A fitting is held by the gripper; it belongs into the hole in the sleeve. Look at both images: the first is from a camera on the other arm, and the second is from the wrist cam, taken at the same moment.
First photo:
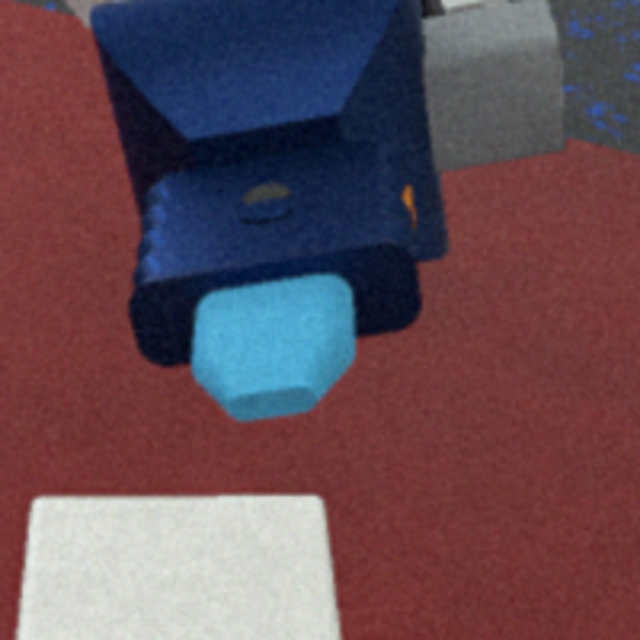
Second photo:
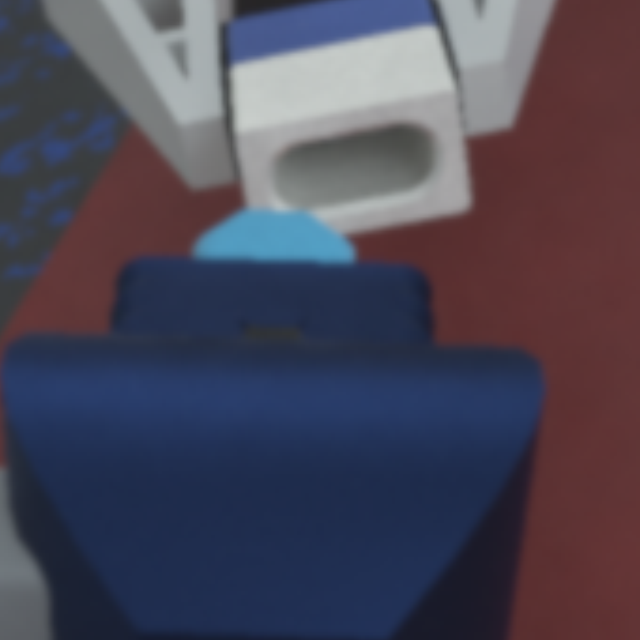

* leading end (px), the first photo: (272, 403)
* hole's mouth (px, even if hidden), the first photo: (178, 563)
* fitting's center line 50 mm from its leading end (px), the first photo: (278, 89)
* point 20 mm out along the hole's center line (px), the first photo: (176, 377)
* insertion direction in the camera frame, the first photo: [0.02, 0.64, -0.76]
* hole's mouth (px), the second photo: (354, 171)
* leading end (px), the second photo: (275, 223)
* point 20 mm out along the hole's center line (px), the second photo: (377, 298)
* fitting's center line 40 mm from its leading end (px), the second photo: (263, 570)
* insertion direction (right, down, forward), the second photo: [-0.01, -0.64, 0.77]
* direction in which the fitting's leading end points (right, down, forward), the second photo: [0.04, -0.65, 0.76]
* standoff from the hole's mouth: 12 mm
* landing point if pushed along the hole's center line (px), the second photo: (268, 150)
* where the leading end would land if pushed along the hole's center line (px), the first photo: (283, 522)
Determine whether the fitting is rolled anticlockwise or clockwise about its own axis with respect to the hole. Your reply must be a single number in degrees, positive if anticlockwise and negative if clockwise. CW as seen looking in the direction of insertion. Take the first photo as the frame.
-11.9
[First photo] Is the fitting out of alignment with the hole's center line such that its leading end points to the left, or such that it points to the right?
left
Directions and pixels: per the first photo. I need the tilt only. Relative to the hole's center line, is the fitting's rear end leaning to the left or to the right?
right
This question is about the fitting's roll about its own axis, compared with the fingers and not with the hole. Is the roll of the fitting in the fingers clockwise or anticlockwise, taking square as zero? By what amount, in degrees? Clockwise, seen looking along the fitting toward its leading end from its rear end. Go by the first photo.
0.0 deg
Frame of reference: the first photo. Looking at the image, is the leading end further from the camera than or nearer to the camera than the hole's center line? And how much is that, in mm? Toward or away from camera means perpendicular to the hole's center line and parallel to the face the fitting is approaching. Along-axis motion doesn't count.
nearer, 3 mm
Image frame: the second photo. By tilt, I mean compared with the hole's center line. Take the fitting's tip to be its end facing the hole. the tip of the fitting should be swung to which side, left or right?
left
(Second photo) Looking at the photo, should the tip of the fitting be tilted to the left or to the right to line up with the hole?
To the left.
